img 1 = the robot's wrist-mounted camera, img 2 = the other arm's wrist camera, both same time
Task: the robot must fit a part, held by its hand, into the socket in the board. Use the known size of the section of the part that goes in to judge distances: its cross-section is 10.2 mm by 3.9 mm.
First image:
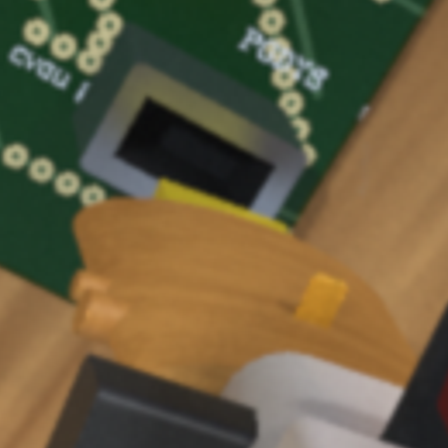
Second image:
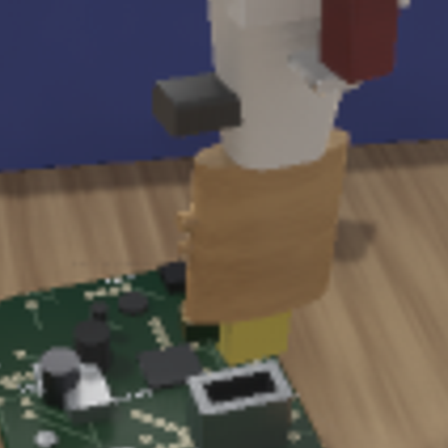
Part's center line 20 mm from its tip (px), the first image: (261, 331)
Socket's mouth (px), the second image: (239, 387)

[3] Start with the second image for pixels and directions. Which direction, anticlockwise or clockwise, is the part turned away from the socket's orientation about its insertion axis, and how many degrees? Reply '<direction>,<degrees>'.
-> anticlockwise,7

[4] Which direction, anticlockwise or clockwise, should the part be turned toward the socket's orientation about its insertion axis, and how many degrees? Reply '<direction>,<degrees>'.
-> clockwise,7
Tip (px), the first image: (211, 223)
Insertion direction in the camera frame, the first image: [-0.09, -0.55, 0.83]

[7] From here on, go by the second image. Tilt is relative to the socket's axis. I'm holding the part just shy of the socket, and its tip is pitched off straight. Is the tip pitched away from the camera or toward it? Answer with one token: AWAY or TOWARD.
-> TOWARD

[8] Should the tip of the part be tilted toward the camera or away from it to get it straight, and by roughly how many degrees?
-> Away from the camera, 2°
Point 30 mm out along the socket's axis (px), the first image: (242, 310)
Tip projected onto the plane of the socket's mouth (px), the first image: (199, 185)
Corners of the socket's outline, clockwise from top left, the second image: (201, 383), (268, 370), (278, 391), (210, 405)
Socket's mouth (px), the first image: (194, 161)
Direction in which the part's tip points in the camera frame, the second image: [-0.02, 0.81, 0.58]
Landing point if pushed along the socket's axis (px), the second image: (250, 391)
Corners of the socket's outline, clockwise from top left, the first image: (146, 95), (276, 166), (240, 225), (112, 156)

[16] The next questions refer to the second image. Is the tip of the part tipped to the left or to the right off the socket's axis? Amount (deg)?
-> 3 degrees left

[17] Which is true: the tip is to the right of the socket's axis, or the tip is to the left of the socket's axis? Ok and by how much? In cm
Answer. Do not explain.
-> 0.2 cm right

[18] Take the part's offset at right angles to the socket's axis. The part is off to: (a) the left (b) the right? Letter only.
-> b
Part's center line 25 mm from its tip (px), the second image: (265, 221)

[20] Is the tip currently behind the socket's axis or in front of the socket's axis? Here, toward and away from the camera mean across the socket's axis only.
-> In front

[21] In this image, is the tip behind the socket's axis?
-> No
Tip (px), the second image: (252, 352)

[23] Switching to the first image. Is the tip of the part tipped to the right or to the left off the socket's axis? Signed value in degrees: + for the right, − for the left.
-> -3

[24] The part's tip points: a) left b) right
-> a
